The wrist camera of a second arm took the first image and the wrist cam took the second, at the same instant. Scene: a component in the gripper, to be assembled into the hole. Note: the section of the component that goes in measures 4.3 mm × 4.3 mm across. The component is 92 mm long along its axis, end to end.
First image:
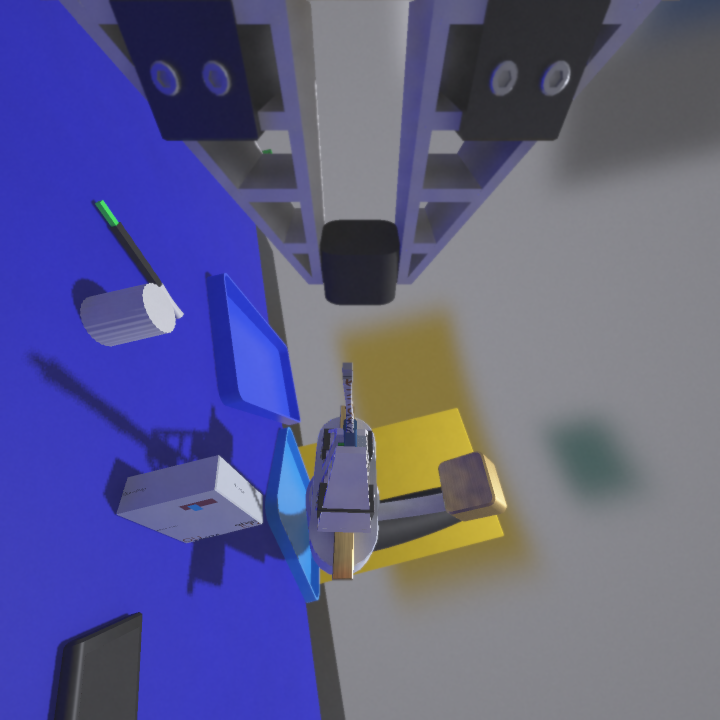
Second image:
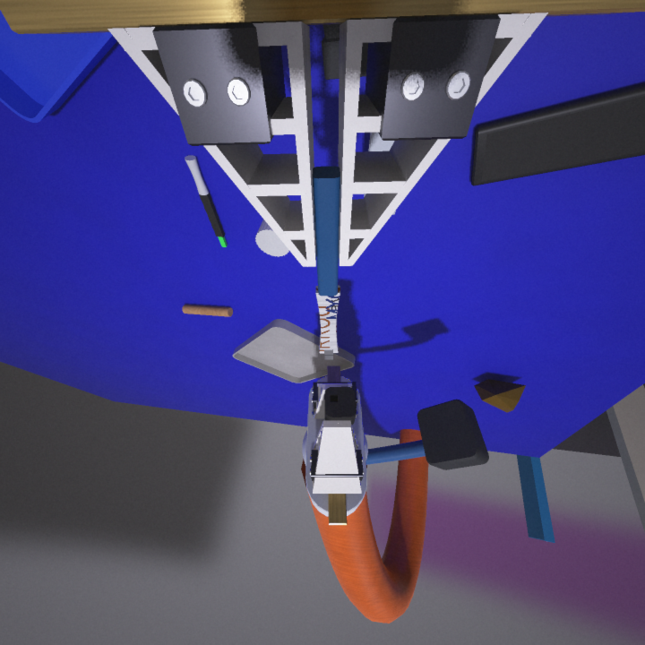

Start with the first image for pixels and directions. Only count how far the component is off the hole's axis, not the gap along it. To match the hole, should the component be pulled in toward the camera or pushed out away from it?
Pulled in
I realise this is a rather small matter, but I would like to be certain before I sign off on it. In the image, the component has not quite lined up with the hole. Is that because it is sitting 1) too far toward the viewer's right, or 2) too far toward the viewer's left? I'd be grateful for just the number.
2
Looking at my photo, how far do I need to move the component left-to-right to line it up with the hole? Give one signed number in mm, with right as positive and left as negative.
+3.0 mm
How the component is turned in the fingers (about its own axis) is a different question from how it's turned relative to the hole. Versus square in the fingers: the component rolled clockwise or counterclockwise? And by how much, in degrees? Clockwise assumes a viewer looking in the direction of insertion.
Unclear from this view: probably between 21.0° clockwise and 9.0° counterclockwise. I'd look again from closer, or from another side.
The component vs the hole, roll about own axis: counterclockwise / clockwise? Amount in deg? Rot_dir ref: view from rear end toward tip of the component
Hard to tell from this view: probably between 10.0° clockwise and 20.0° counterclockwise. I'd look again from closer, or from another side.
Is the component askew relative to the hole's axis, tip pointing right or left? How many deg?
0.0°
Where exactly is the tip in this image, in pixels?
(347,365)
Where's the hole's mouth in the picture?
(352,278)
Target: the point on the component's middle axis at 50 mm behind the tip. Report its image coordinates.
(350,426)
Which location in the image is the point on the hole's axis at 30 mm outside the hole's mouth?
(354,345)
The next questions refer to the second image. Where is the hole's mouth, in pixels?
(333,398)
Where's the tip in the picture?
(328,356)
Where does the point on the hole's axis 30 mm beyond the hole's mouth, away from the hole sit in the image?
(334,375)
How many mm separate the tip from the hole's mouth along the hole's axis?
45.1 mm
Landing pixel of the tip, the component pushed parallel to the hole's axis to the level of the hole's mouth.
(329,393)
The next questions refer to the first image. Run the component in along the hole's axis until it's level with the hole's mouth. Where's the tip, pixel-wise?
(343,273)
